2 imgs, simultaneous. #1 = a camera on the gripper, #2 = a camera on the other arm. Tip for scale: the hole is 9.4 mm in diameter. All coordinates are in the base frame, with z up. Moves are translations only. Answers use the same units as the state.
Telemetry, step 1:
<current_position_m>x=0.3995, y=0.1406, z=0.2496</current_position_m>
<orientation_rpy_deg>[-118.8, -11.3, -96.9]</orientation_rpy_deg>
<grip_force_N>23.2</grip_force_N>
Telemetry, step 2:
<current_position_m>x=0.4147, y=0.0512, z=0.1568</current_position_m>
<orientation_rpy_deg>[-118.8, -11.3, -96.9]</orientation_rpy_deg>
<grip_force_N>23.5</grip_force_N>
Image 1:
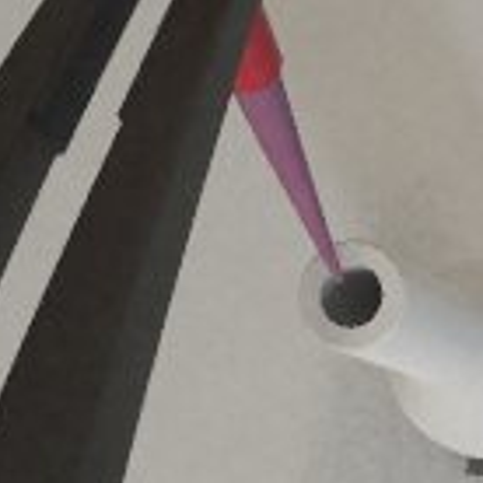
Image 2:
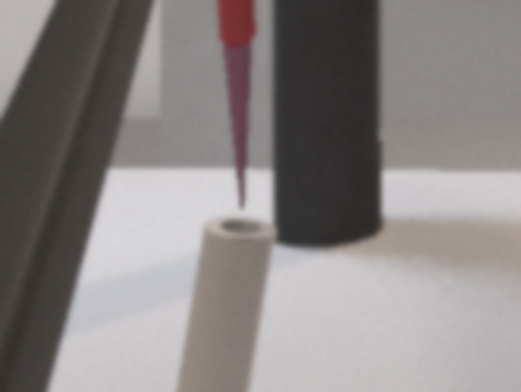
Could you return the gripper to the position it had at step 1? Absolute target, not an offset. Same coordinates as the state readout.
x=0.3995, y=0.1406, z=0.2496

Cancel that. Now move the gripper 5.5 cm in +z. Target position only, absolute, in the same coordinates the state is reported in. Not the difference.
x=0.4147, y=0.0512, z=0.2118
